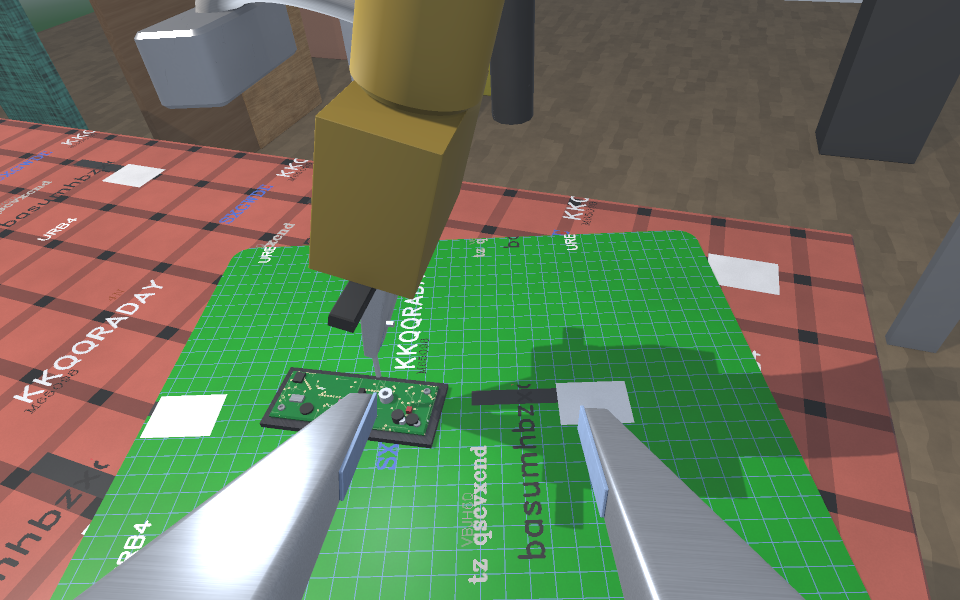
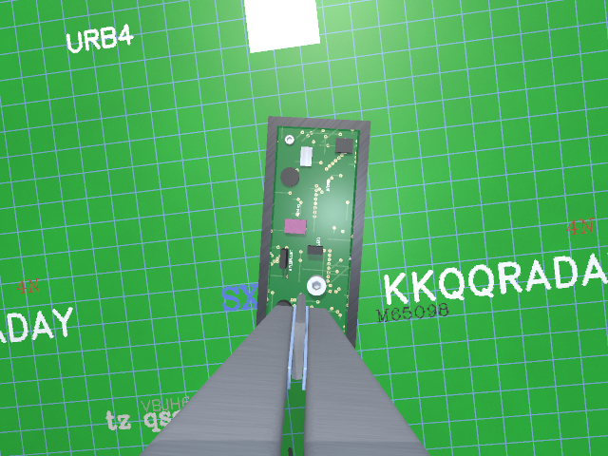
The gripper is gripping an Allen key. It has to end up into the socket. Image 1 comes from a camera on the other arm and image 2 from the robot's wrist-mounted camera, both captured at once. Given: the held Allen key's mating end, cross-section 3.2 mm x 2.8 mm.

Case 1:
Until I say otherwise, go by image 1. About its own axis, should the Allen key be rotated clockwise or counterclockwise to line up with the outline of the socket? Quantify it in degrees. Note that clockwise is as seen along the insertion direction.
Can't tell exactly from this view: somewhere between 22 degrees clockwise and 7 degrees counterclockwise. A closer look or another angle would help.

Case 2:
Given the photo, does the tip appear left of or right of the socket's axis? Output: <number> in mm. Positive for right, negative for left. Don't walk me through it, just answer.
-1.1

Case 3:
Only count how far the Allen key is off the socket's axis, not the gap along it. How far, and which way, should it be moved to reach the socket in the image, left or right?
1.1 mm right

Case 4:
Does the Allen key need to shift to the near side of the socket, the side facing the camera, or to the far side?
far

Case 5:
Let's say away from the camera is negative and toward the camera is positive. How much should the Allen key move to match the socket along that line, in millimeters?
-4.3 mm
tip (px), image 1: [378, 375]
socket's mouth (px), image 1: [385, 393]
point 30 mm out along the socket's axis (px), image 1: [375, 356]
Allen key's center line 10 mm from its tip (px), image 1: [375, 362]
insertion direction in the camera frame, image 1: [0.05, 0.74, 0.67]
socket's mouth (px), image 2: [316, 286]
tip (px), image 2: [301, 297]
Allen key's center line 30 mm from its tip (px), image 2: [300, 320]
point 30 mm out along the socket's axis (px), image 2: [312, 301]
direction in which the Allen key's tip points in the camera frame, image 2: [0.01, -0.05, 1.00]
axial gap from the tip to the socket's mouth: 19.6 mm
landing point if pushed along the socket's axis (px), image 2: [305, 287]
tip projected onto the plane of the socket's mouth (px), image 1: [384, 399]

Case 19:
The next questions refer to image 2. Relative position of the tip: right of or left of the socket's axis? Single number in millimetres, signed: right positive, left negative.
-4.3

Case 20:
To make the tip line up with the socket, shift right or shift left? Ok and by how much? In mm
right, 4.3 mm
